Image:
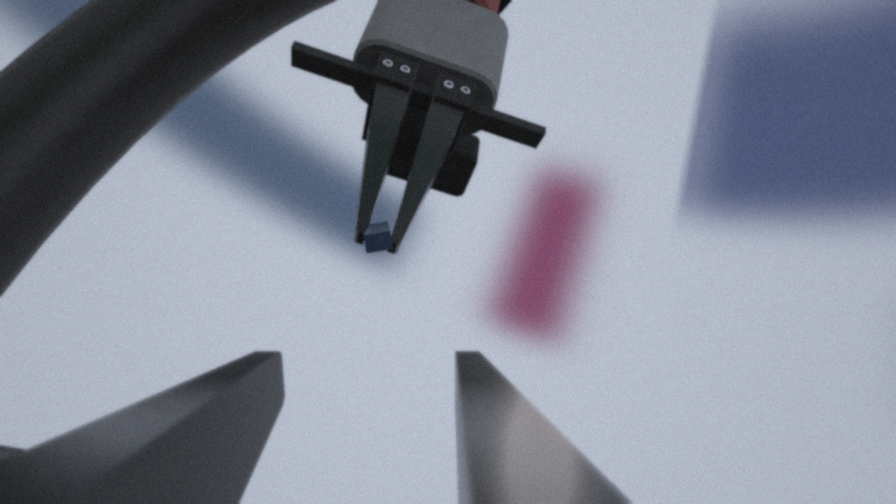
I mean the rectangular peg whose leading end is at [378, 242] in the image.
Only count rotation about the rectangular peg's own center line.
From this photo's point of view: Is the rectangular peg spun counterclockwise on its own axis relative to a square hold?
Yes
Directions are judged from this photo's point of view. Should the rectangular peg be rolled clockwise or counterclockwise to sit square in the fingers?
Clockwise
